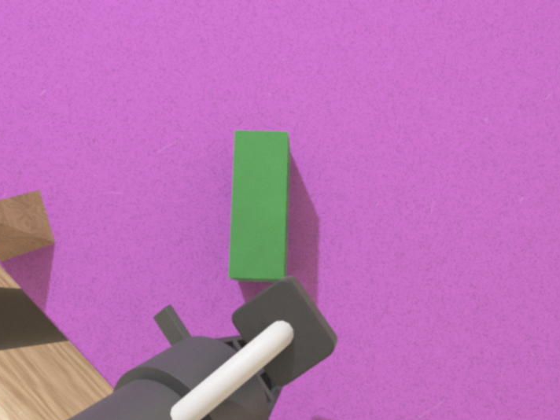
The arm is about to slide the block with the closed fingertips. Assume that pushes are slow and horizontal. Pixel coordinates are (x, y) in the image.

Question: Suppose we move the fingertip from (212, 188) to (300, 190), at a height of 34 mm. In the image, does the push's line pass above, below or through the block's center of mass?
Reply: Above it

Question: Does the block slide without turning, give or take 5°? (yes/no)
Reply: no
